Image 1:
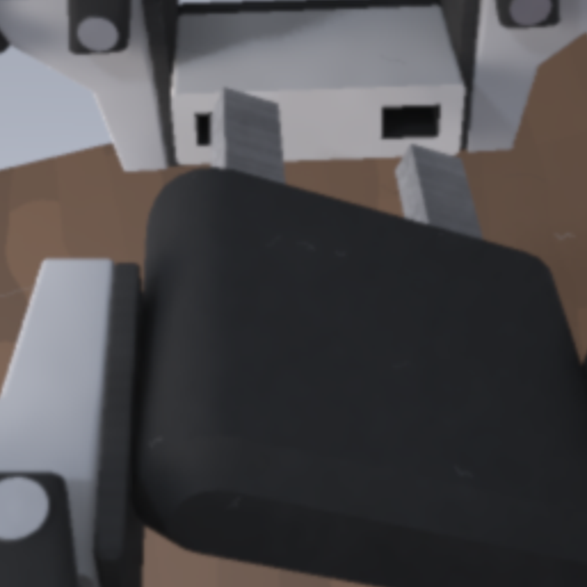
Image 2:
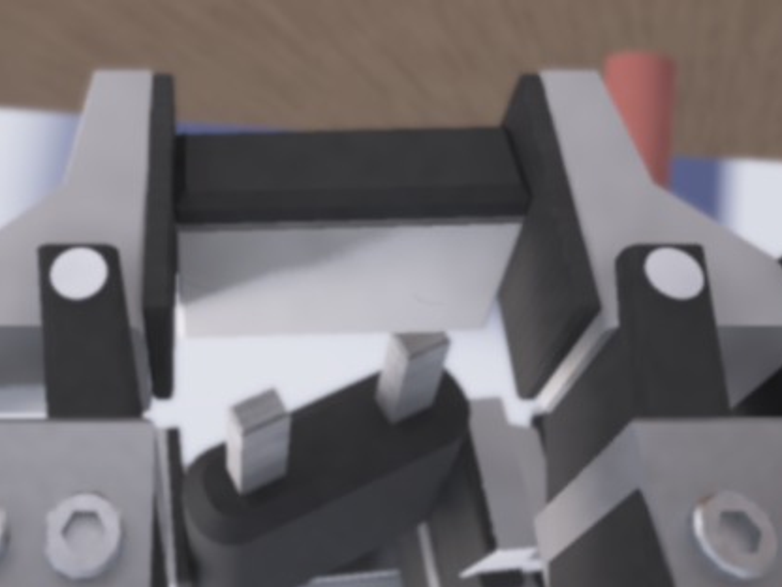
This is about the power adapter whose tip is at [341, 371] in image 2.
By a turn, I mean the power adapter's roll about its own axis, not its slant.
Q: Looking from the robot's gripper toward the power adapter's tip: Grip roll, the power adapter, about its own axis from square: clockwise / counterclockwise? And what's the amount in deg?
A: 19° clockwise
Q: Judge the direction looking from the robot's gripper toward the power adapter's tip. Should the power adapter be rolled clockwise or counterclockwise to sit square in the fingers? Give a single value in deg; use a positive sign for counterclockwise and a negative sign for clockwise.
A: 19
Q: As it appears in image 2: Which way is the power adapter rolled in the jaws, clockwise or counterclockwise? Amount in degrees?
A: 19° counterclockwise
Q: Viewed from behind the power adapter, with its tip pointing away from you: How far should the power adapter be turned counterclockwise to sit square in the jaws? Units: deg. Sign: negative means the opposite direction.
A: 19
